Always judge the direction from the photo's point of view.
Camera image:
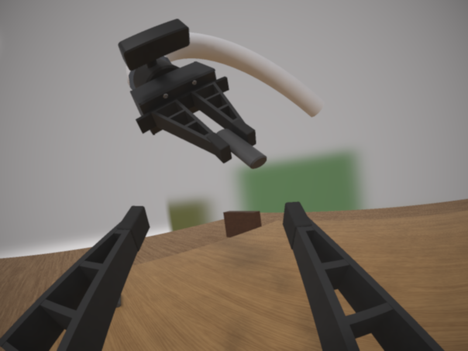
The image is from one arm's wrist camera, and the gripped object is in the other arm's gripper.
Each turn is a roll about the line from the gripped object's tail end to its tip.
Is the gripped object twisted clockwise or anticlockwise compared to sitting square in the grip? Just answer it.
Clockwise
